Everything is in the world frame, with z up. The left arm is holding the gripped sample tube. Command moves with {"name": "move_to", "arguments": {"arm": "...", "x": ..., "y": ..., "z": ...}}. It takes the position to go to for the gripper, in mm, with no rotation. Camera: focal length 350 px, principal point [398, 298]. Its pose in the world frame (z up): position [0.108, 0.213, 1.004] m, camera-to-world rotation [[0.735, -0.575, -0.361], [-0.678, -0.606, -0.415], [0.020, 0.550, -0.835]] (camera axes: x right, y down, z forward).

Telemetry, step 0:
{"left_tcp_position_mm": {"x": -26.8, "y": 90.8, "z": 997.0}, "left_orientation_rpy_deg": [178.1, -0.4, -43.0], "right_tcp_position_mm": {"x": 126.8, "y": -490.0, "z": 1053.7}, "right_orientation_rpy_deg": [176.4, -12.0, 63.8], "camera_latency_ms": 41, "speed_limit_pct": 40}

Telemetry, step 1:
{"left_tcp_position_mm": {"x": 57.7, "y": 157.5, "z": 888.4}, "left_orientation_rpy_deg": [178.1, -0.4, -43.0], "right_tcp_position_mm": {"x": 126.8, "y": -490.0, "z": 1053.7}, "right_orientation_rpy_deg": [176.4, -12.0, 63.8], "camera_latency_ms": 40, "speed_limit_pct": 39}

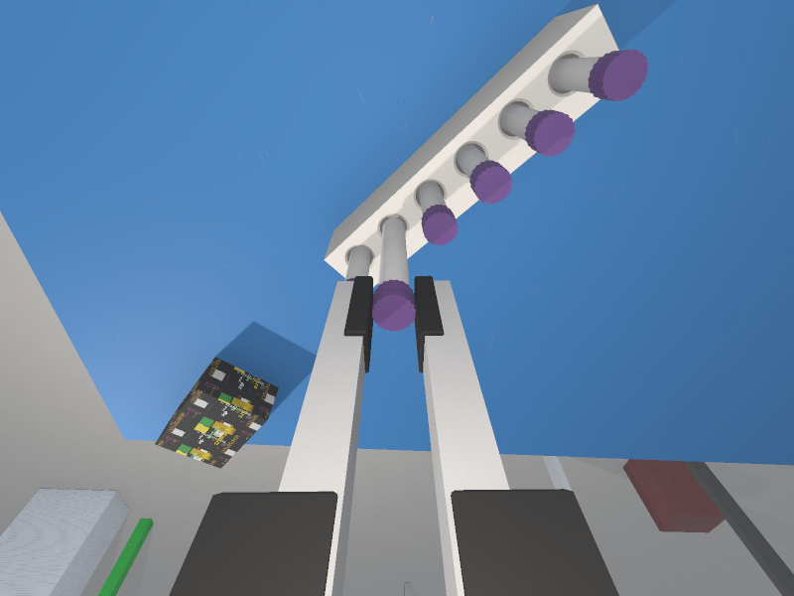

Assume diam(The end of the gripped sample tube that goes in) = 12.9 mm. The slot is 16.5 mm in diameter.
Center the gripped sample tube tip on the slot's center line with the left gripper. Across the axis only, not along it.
{"name": "move_to", "arguments": {"arm": "left", "x": 55.3, "y": 155.0, "z": 888.4}}
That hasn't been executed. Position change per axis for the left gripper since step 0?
{"x": 84.5, "y": 66.7, "z": -108.6}
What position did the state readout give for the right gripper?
{"x": 126.8, "y": -490.0, "z": 1053.7}
